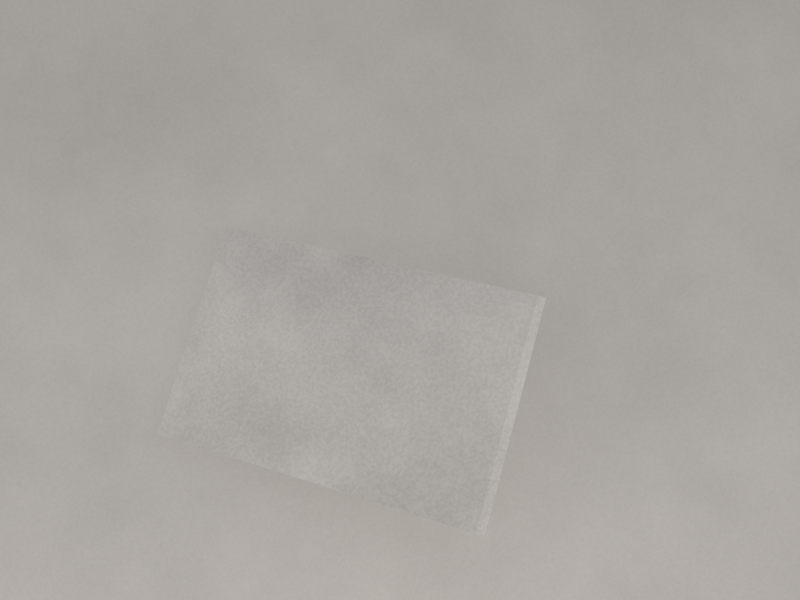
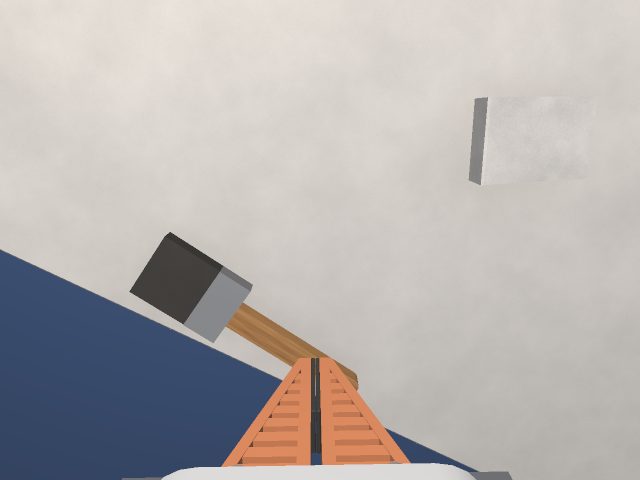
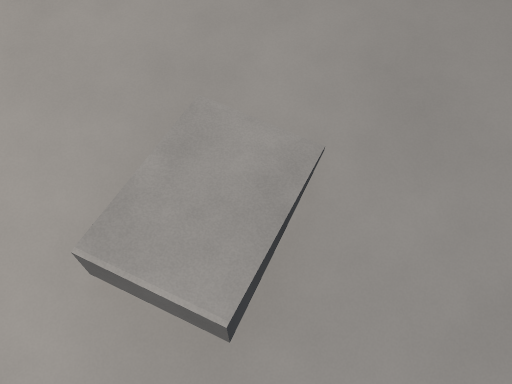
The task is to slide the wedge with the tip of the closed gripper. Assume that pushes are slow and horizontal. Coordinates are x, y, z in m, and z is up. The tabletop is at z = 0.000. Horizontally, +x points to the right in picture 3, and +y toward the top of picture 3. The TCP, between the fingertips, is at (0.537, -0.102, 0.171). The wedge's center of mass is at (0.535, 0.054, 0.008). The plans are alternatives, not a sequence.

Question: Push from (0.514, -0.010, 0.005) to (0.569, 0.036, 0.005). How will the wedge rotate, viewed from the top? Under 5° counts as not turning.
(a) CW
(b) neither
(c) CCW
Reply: c

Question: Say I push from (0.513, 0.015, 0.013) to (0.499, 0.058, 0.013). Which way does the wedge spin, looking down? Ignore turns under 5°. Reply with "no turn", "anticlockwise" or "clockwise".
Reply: clockwise

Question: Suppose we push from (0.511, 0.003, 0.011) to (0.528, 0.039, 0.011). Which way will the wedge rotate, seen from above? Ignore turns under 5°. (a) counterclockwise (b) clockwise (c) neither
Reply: c

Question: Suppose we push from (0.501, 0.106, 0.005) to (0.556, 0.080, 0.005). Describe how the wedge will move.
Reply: It slides, and turns clockwise by about 45° (seen from above).

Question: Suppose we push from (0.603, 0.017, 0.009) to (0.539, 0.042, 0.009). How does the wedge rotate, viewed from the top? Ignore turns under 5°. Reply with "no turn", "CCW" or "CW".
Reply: CW

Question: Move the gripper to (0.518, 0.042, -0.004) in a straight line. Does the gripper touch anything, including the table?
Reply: Yes

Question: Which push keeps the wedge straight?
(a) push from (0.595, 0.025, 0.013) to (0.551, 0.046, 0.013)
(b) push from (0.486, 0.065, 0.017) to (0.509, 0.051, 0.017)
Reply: (a)

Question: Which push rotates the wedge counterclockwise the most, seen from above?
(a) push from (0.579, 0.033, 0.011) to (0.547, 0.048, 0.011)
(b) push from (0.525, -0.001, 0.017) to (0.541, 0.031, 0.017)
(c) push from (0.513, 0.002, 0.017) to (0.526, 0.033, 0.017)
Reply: (b)
